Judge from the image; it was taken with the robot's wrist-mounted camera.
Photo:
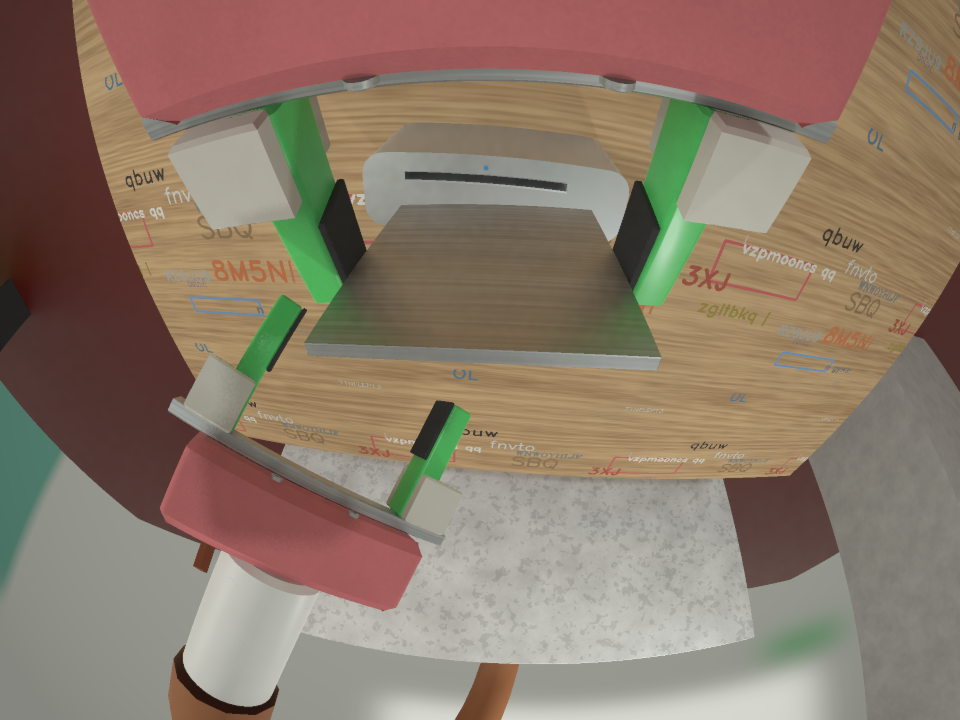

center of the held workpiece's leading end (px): (495, 208)
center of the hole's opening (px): (485, 179)
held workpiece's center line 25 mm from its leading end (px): (492, 234)
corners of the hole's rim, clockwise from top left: (404, 172), (567, 184), (566, 192), (404, 179)
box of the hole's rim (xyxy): [404, 172, 567, 192]
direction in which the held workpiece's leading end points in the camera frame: [0.07, -0.64, 0.77]
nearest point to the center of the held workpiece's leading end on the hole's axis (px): (480, 206)
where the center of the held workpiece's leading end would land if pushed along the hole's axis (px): (498, 181)
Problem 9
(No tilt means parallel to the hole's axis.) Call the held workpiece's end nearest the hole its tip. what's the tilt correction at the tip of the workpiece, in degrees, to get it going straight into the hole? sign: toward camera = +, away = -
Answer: +5°
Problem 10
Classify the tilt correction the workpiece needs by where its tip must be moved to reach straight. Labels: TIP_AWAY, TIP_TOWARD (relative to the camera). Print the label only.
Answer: TIP_TOWARD
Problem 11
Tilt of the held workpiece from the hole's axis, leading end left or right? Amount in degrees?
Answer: 1° right
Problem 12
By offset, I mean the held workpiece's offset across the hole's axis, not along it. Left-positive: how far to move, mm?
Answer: 5 mm
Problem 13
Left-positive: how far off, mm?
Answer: -5 mm
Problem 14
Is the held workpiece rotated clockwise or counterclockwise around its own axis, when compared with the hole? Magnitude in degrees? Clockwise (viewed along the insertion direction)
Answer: 4° counterclockwise
